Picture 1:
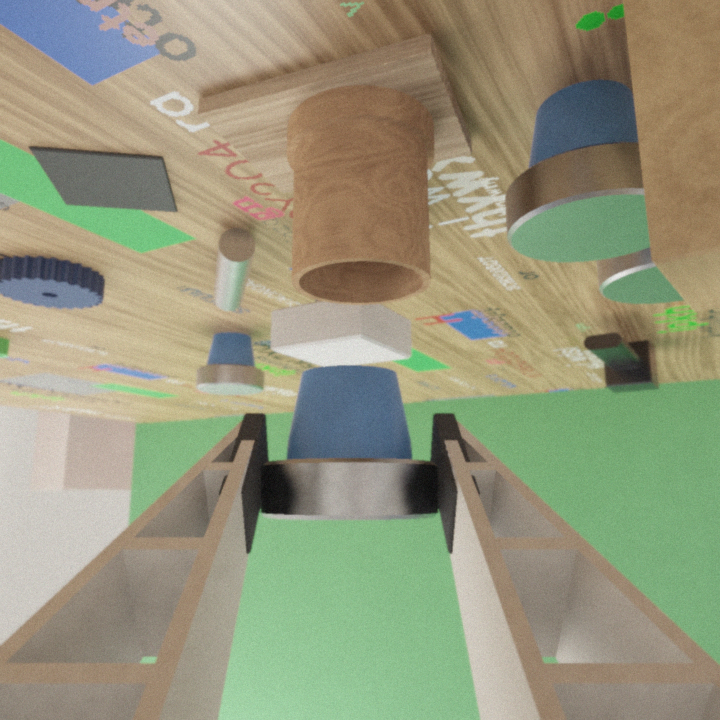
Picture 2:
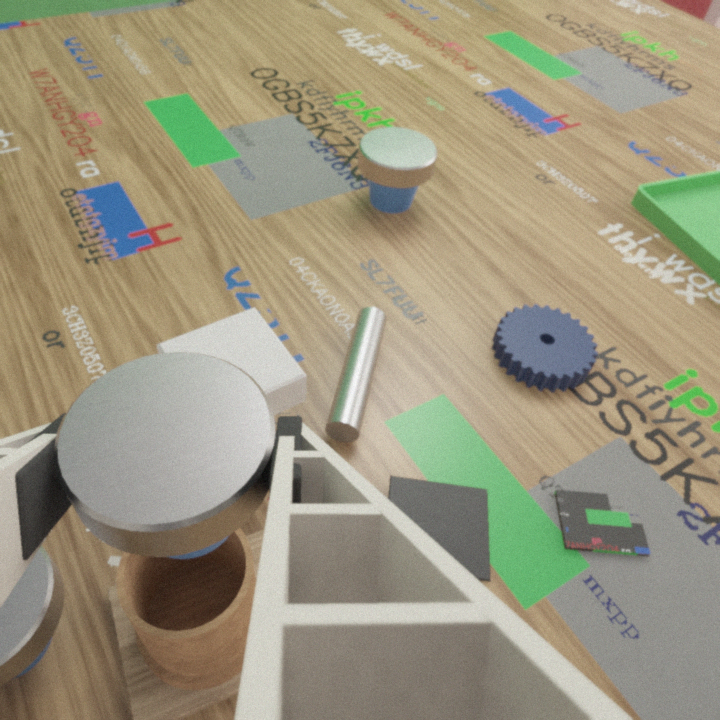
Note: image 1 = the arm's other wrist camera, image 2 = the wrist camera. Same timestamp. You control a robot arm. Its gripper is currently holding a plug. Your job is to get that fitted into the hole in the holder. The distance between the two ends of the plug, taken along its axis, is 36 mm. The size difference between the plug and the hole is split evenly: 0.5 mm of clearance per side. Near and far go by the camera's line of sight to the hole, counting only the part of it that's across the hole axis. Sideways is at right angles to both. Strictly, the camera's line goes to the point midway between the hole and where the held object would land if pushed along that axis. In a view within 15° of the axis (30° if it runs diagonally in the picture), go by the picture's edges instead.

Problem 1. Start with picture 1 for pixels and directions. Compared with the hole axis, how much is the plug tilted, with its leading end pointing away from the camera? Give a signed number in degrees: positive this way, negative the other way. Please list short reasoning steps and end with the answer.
If it were straight, the plug would be seen about 79° from end-on
It's seen about 79° from end-on
Its tail end leans 79 - 79 = 0°
Answer: 0
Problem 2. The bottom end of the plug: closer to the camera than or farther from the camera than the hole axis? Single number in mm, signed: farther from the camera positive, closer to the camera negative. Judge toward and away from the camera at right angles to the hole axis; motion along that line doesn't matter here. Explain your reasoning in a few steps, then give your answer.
Picture 1: leading end at (349, 374), hole at (361, 284)
Picture 2: leading end at (189, 510), hole at (185, 568)
Let g be the gap along the axis, d the offset away from picture 1's camera, and s the offset to the right in picture 1
s ≈ -3.1 mm
In picture 1 it looks 23.3 mm out along the axis: 0.94 g + 0.33 d = 23.3
In picture 2 it looks 12.6 mm out along the axis: 0.41 g + 0.84 d + 0.37 s = 12.6
Solving: g = 23.0 mm, d = 5.1 mm
Answer: 5.1
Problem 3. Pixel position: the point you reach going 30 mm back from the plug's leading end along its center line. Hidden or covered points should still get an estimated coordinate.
(349, 492)
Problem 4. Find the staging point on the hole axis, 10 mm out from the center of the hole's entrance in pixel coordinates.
(361, 321)
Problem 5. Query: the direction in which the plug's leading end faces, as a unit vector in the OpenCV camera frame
[0.00, -0.98, 0.21]
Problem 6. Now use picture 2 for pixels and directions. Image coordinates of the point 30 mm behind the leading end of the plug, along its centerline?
(171, 444)
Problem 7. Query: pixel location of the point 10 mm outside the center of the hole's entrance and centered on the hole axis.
(180, 553)
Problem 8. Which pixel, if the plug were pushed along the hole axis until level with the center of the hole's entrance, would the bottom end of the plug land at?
(199, 549)
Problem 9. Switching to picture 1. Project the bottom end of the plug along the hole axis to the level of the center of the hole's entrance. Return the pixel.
(349, 290)
